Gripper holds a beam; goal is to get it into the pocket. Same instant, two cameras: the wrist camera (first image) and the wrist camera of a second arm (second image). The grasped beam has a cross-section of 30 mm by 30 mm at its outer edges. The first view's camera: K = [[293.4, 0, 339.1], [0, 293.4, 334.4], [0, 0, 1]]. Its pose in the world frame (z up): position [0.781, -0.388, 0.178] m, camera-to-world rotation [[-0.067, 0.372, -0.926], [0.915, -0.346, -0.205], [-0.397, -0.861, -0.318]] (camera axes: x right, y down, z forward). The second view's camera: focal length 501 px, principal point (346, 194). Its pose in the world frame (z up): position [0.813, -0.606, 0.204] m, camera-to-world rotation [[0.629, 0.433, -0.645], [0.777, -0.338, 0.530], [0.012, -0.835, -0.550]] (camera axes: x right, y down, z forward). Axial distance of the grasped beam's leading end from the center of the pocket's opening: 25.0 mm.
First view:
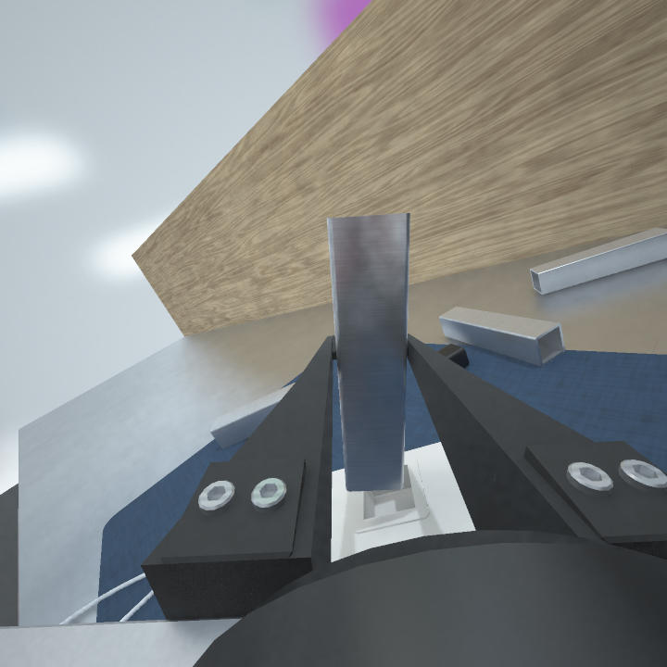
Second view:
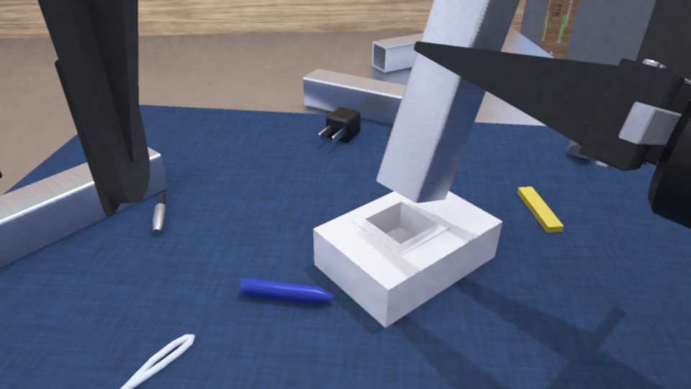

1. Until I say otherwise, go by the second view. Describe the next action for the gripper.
Swing the beam's upper end 13 degrees left and 15 degrees closer to the camera, pivoting on its leading end. Roll it 4 degrees clockwise, as seen from its upper end. Move the beam 3.9 mm left and 3.7 mm farther from the camera. Then push it straight in.
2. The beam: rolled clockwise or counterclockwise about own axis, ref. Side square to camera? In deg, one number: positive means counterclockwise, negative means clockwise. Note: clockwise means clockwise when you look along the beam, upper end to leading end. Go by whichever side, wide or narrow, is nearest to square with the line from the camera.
-32
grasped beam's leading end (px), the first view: (372, 467)
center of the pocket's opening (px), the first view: (386, 490)
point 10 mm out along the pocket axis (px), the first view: (381, 478)
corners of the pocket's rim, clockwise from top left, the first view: (363, 475), (407, 464), (415, 507), (363, 519)
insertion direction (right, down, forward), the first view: [0.40, 0.86, 0.32]
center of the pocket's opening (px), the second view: (401, 221)
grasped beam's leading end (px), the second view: (410, 189)
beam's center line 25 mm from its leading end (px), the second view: (425, 147)
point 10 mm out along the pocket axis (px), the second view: (402, 207)
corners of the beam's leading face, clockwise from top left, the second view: (374, 179), (406, 177), (447, 199), (415, 203)
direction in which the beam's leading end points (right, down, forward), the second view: [-0.27, 0.90, 0.33]
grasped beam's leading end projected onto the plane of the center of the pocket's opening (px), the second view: (407, 225)
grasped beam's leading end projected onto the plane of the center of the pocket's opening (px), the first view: (387, 498)
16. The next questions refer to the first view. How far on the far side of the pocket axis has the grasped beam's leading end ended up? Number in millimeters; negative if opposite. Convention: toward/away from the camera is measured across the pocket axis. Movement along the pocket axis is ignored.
-5.1
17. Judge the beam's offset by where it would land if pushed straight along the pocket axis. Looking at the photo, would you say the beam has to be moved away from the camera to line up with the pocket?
Yes
